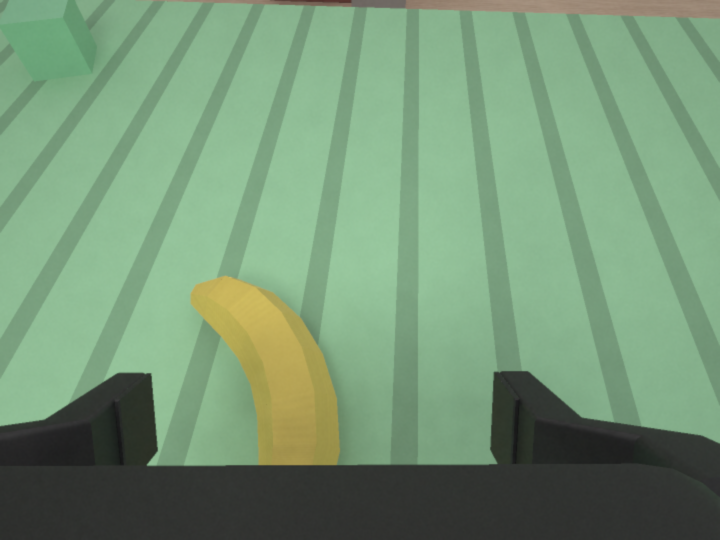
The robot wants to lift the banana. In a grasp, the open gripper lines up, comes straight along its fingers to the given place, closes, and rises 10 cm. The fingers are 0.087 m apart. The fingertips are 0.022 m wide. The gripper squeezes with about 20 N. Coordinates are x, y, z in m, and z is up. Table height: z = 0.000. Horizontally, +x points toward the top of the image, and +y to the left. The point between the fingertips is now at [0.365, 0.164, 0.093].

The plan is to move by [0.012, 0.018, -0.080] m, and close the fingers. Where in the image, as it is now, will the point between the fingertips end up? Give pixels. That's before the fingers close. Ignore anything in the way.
[294, 446]

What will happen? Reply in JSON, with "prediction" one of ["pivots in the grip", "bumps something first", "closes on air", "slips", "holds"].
{"prediction": "holds"}

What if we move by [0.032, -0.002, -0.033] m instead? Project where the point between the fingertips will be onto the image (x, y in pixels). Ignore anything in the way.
[340, 353]

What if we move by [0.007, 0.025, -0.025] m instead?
[251, 414]

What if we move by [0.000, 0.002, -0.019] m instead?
[321, 432]

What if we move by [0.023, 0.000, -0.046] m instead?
[335, 389]
